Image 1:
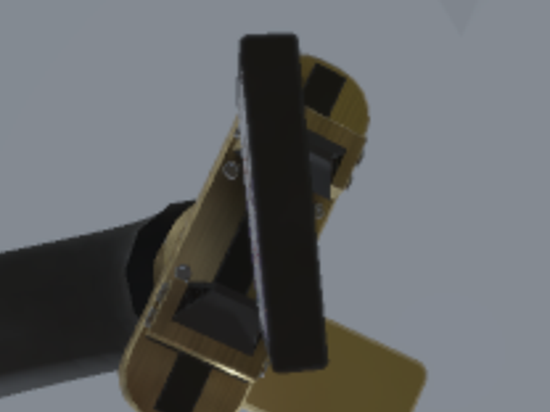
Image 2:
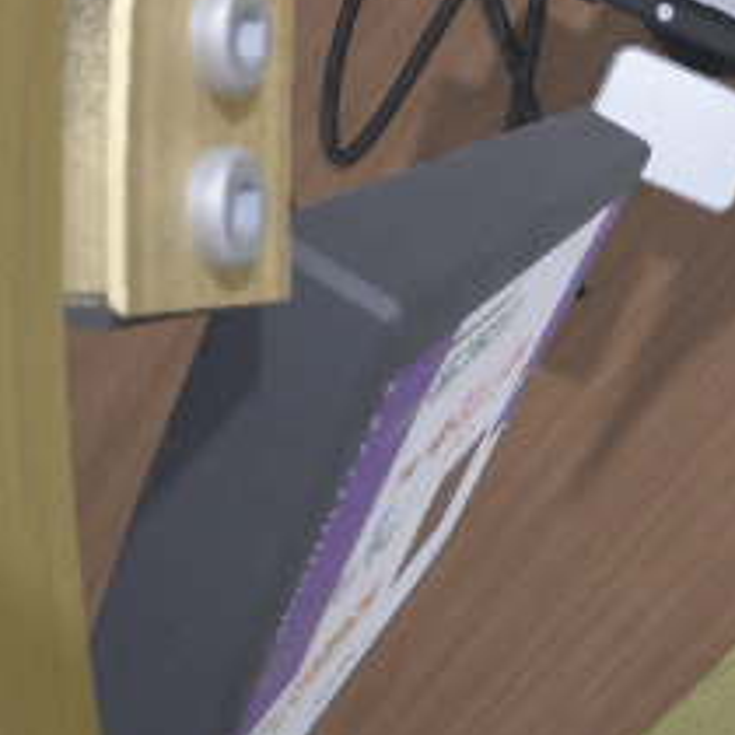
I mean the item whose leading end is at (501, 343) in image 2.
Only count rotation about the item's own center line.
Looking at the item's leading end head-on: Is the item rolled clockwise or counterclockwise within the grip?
counterclockwise

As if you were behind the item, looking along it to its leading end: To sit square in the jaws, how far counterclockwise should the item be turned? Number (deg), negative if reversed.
30

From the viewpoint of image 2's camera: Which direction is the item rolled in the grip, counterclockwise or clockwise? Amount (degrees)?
30 degrees clockwise
